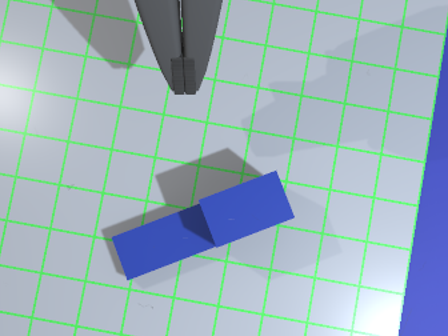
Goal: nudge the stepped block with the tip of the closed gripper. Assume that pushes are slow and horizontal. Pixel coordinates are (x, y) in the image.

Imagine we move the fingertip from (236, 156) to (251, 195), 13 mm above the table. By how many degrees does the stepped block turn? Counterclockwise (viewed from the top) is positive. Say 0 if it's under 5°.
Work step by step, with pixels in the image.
In the image, it goes mostly down.
The center of mass is at (222, 219).
The push's line passes right of the center of mass.
Pushing down, right of the center of mass, turns it clockwise.
Answer: -15
